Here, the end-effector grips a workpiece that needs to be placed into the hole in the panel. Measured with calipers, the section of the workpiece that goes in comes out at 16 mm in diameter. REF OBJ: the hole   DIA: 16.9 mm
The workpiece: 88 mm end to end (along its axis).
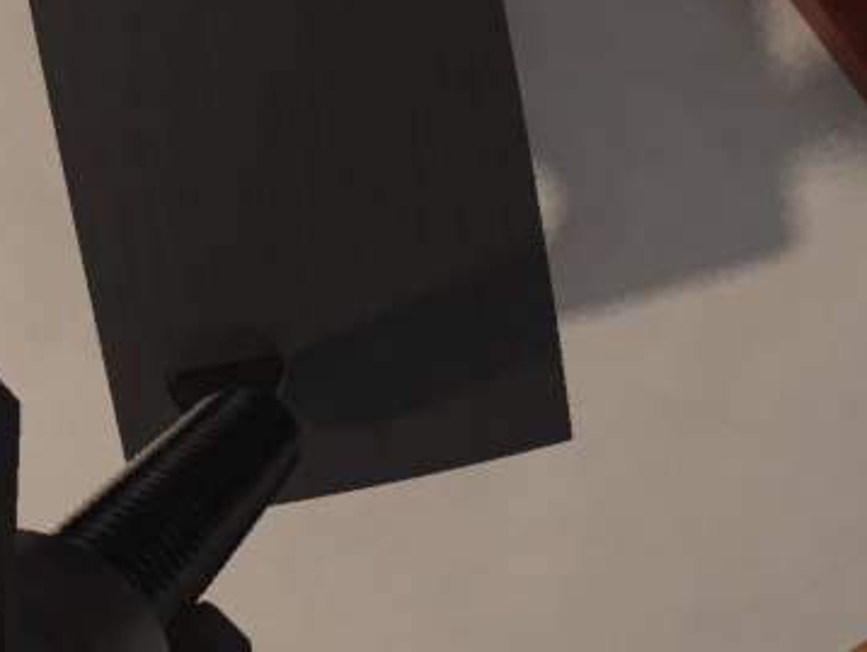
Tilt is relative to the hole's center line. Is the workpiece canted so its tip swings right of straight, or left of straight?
Right

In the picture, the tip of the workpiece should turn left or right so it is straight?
left

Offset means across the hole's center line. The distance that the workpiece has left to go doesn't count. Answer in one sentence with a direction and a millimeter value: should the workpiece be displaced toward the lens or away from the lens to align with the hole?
It should be displaced 4.0 mm toward the lens.

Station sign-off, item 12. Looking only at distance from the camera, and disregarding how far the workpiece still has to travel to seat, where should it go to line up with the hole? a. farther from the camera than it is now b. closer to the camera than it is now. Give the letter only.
b

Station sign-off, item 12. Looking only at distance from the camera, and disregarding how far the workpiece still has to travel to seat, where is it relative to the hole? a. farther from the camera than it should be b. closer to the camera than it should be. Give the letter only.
a

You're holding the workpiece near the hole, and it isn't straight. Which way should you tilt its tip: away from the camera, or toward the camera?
toward

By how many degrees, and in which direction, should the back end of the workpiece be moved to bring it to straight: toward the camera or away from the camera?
8°, away from the camera

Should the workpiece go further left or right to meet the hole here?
left

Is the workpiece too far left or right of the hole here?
right

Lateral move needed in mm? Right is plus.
-2.7 mm
